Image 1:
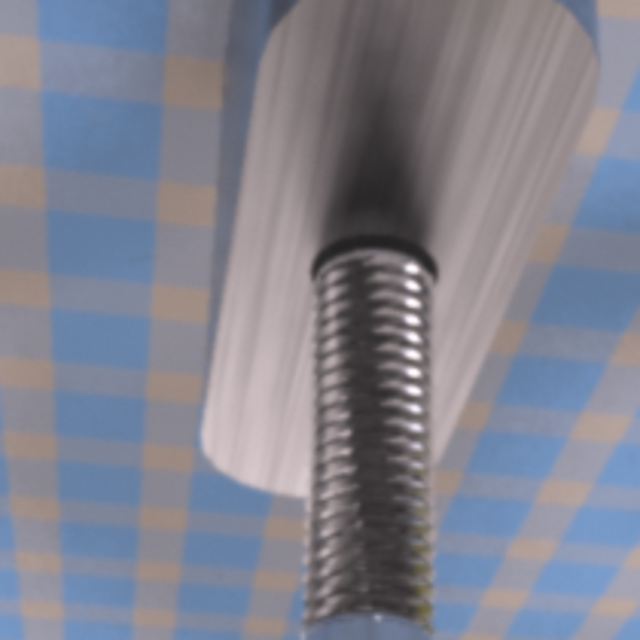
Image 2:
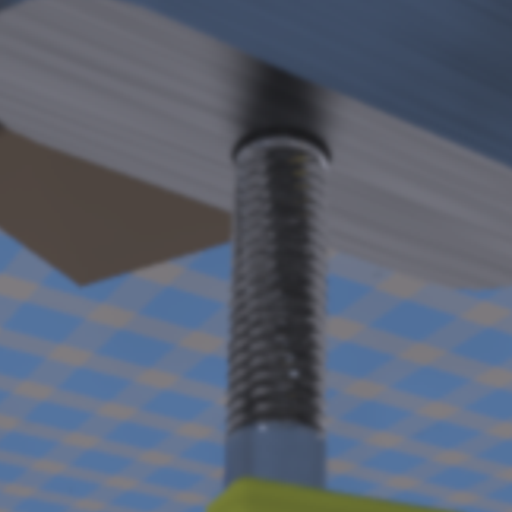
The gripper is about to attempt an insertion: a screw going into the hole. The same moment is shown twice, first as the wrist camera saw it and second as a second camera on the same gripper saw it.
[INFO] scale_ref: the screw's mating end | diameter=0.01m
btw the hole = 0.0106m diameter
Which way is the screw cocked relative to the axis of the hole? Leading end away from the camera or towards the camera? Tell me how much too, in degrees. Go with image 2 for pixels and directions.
0°
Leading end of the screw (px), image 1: [374, 283]
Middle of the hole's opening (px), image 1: [374, 273]
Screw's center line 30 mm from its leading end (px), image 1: [368, 621]
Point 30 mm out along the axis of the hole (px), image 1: [368, 610]
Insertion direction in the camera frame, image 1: [0.01, -0.92, 0.39]
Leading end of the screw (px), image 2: [280, 164]
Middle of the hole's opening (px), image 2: [281, 156]
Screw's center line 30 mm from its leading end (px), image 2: [276, 429]
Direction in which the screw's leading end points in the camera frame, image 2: [0.02, -0.92, 0.39]
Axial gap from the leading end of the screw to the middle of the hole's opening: 1 mm
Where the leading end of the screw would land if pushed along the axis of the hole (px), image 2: [281, 156]
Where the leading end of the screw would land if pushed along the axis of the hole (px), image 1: [374, 273]

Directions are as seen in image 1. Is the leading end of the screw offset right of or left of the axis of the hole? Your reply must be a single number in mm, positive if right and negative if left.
0
